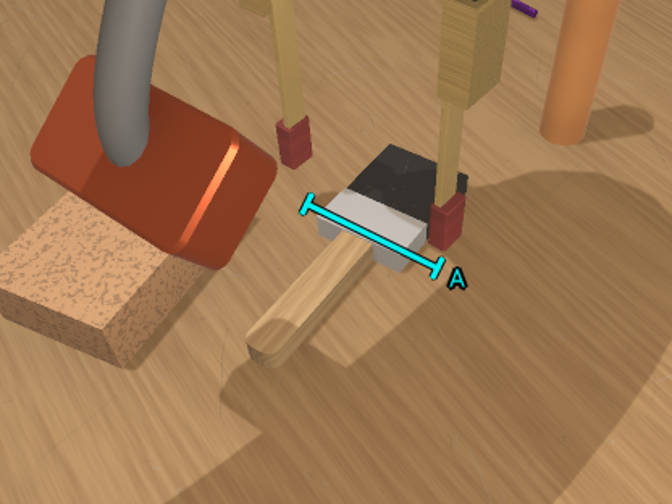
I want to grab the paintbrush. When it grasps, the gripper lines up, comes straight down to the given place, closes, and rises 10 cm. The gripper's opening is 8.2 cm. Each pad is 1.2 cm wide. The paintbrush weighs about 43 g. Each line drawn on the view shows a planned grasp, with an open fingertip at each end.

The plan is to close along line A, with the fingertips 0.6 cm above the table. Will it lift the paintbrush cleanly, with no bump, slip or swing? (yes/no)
yes
